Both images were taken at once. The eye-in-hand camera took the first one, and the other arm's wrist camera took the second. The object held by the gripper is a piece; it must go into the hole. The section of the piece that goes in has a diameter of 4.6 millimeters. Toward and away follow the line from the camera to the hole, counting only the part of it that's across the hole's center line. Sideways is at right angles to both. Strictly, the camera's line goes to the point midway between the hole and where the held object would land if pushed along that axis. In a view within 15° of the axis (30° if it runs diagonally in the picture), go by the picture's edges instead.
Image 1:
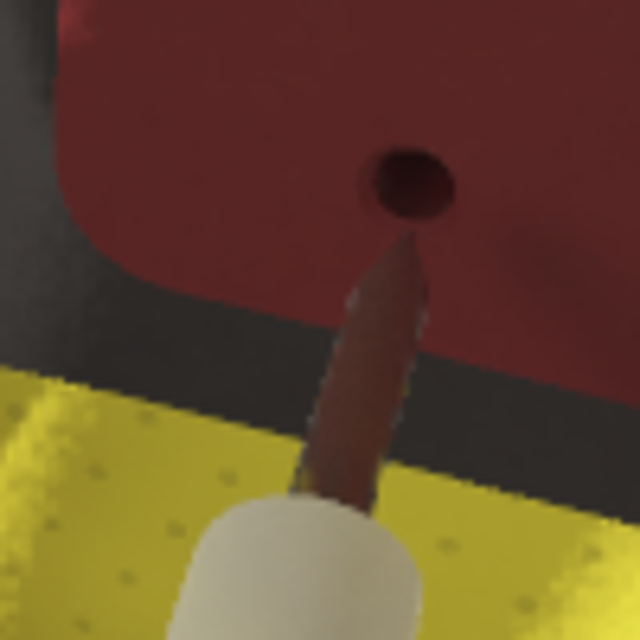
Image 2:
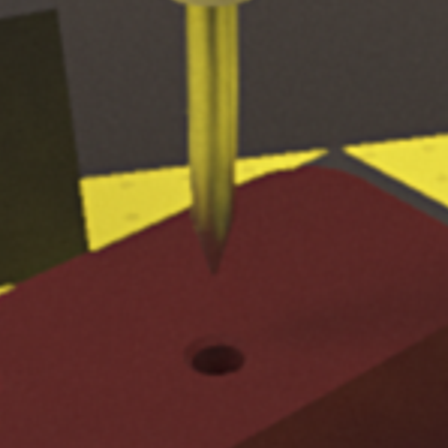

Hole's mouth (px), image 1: (410, 192)
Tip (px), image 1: (410, 236)
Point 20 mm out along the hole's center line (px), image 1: (324, 365)
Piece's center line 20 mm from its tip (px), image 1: (351, 430)
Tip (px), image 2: (213, 273)
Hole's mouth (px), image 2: (218, 353)
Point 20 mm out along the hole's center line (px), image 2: (204, 192)
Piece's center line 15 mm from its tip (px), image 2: (212, 143)
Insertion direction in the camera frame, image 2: [0.04, 0.80, 0.60]
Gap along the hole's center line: 8.3 mm
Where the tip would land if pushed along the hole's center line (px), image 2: (219, 337)
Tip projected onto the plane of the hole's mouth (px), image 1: (442, 170)
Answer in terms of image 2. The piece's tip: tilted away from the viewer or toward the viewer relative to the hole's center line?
Toward
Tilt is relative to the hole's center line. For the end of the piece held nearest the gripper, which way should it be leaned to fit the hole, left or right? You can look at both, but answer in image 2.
left
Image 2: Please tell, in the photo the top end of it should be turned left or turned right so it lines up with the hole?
left
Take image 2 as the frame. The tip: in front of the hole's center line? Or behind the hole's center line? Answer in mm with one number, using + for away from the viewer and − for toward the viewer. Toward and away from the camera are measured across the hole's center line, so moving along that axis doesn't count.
3.0
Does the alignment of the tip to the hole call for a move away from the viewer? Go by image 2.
No
